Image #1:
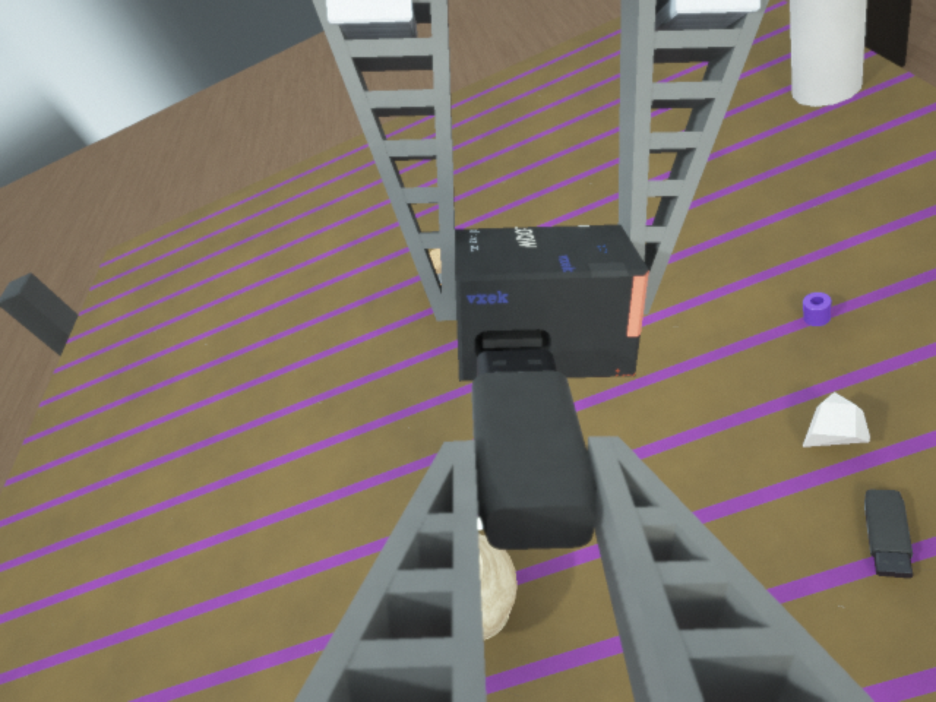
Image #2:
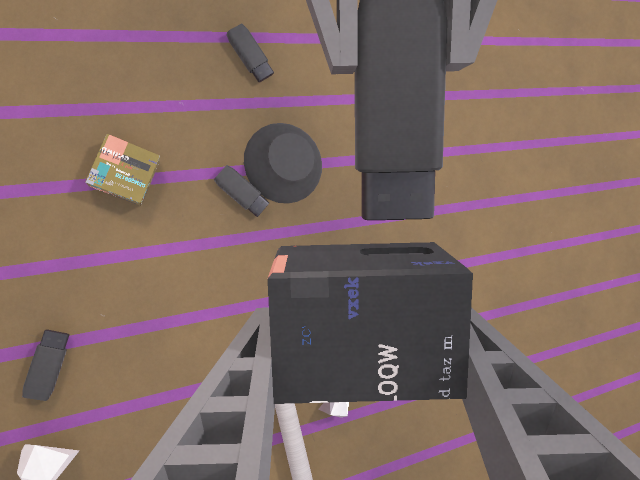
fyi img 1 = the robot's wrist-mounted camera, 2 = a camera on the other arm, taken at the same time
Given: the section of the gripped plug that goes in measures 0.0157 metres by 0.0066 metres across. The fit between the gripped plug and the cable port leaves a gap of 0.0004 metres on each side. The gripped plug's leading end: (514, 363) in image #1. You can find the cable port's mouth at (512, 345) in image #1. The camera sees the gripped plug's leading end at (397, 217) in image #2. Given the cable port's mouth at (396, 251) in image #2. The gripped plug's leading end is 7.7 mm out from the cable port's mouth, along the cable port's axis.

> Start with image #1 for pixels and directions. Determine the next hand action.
It's lined up and straight, so push it straight in.
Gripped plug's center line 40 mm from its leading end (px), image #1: (536, 501)
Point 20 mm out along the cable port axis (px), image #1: (520, 398)
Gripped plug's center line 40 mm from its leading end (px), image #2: (399, 22)
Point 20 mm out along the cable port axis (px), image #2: (397, 161)
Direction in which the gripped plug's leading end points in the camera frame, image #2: [0.03, 0.98, 0.21]
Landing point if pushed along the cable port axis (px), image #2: (396, 251)
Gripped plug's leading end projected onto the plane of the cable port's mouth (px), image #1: (512, 344)
